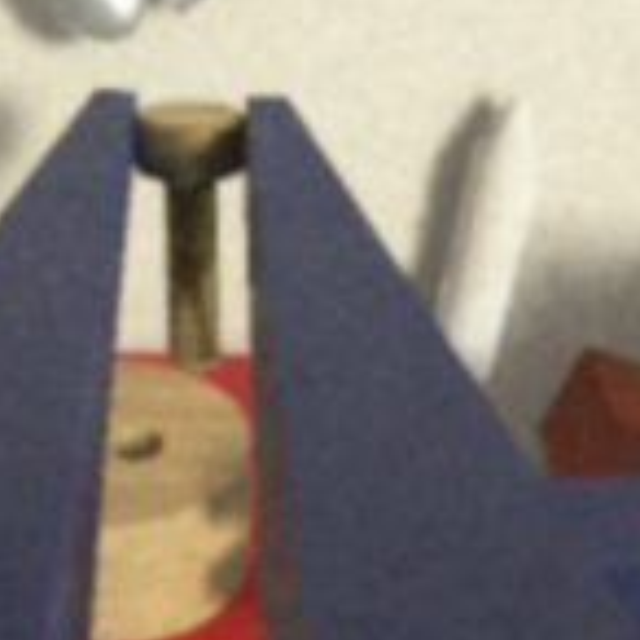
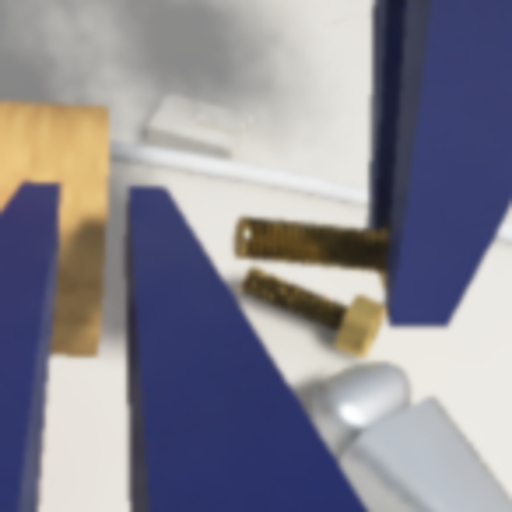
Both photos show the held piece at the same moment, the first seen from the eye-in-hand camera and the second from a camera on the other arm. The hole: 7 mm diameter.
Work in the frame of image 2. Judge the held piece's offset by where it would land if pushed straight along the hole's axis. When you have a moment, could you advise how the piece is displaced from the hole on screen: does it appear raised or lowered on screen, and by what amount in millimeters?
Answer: Raised, 1 mm
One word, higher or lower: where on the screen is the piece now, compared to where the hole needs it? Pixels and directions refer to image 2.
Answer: higher
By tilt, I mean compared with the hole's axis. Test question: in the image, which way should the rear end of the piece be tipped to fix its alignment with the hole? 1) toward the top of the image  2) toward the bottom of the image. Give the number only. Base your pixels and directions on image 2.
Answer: 1
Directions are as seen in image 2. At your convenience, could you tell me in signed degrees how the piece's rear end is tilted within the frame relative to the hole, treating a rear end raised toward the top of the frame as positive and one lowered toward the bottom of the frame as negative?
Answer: -3°
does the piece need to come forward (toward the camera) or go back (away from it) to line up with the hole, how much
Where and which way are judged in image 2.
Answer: back, 11 mm
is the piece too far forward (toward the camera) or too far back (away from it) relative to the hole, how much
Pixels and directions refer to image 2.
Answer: too far forward, 11 mm
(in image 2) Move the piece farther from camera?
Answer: Yes
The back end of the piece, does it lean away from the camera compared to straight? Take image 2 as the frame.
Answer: Yes
